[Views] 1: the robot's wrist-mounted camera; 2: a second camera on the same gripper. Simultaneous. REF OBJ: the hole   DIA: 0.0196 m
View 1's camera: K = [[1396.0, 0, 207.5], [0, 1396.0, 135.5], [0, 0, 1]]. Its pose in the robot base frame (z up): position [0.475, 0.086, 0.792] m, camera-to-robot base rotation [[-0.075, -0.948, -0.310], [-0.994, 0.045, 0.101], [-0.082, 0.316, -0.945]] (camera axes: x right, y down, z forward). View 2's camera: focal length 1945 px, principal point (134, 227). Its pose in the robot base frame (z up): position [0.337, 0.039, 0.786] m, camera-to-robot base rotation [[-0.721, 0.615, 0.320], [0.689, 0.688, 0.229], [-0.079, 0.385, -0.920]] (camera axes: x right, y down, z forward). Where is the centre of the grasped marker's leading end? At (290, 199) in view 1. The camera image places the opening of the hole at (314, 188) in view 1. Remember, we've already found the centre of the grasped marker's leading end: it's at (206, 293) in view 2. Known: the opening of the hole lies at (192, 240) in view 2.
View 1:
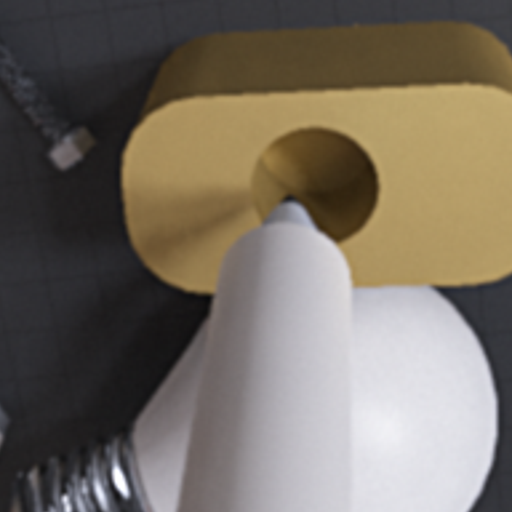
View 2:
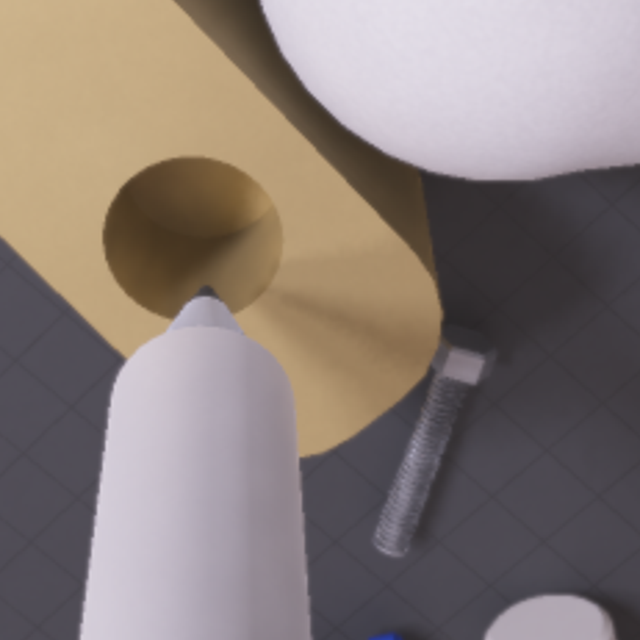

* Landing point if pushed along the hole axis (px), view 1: (291, 184)
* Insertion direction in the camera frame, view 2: [0.08, -0.38, 0.92]
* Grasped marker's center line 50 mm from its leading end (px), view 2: (199, 537)
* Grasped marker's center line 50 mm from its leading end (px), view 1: (276, 373)
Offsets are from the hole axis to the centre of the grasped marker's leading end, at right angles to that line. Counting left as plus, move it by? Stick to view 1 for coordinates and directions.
-3.6 mm
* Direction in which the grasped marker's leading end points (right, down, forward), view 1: [0.09, -0.35, 0.93]
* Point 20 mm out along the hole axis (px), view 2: (182, 320)
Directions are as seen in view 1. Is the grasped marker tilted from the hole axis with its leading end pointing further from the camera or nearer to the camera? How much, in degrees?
Nearer, 2 deg
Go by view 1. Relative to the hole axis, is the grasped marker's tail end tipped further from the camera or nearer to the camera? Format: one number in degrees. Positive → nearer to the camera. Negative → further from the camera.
-2
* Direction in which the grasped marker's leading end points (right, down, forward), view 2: [0.05, -0.37, 0.93]
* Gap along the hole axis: 6.7 mm
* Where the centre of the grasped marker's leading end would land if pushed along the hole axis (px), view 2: (209, 267)
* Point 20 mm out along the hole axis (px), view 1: (313, 238)
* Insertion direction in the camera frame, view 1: [0.08, -0.32, 0.95]
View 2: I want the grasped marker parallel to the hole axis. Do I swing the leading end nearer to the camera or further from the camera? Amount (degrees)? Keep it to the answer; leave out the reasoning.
Nearer, 1 deg
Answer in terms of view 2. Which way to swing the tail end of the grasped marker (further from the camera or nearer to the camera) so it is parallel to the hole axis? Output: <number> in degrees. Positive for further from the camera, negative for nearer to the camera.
1
